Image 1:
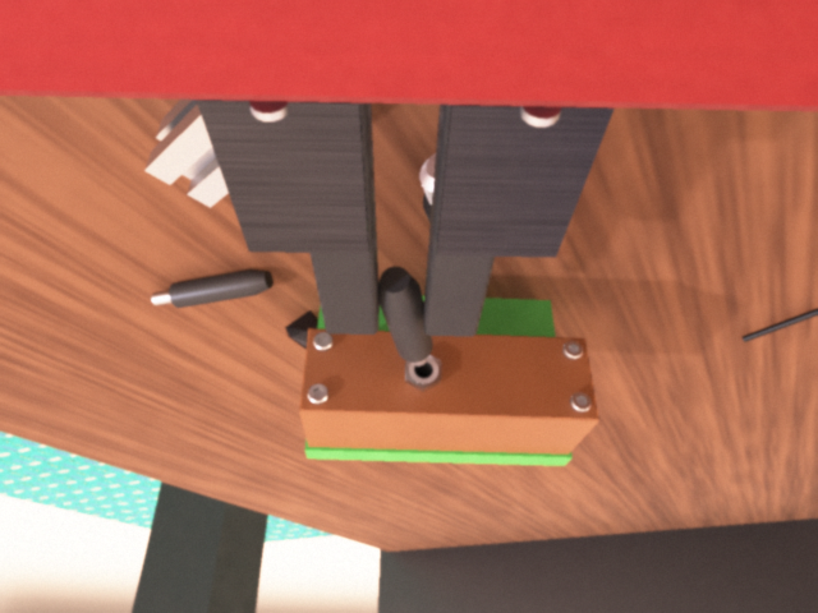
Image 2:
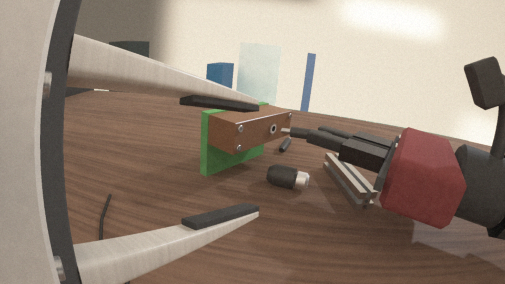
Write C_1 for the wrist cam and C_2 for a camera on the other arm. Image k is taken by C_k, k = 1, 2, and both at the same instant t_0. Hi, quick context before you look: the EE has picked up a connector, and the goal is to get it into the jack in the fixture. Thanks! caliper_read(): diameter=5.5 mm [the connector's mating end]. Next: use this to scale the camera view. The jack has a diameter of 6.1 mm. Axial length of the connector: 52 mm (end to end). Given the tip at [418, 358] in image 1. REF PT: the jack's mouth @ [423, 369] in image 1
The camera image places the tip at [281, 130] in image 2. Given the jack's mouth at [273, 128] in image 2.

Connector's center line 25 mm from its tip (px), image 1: [409, 326]
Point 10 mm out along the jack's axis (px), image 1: [426, 355]
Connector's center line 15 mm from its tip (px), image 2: [295, 132]
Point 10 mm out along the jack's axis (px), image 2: [281, 131]
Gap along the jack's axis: 8 mm
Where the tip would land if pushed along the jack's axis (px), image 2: [274, 128]
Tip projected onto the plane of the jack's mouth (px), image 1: [416, 369]
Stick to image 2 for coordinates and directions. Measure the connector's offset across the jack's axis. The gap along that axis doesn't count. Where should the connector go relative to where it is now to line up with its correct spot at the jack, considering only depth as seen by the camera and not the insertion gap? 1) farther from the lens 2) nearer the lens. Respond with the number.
2
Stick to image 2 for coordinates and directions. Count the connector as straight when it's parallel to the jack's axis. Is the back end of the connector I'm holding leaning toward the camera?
No.
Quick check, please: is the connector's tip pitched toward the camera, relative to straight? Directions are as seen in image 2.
Yes
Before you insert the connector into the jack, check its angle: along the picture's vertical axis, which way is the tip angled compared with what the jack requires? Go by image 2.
Down
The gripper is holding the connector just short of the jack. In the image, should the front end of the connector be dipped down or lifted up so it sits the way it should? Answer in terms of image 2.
up
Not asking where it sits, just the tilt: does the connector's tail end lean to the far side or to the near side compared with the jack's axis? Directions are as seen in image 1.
Near side
